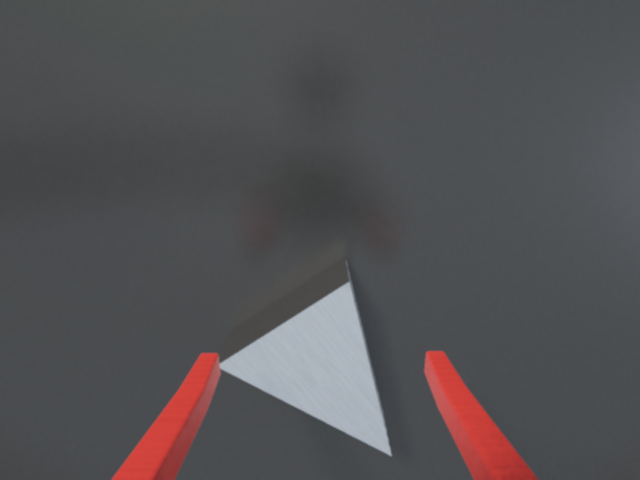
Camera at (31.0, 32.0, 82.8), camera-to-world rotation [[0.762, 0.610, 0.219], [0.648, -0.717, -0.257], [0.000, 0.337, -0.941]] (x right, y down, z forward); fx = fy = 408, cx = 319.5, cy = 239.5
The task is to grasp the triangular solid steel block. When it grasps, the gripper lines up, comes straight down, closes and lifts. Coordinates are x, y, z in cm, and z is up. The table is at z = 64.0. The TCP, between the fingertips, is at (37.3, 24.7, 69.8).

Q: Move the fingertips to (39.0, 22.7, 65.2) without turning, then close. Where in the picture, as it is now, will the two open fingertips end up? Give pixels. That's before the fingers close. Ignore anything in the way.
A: (243, 351) and (397, 350)

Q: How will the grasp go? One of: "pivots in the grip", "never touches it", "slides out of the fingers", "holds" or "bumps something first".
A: bumps something first
